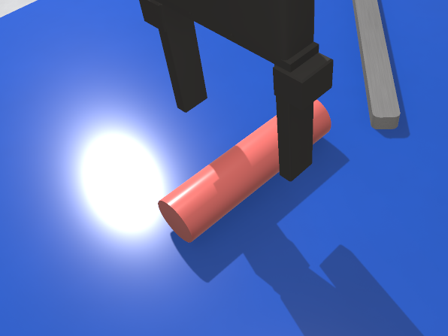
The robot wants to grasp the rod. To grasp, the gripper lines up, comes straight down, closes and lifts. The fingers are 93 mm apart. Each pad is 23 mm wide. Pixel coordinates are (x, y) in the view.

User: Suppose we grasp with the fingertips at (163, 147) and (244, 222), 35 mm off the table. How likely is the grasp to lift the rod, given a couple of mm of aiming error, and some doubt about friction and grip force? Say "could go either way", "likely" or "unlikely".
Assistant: unlikely
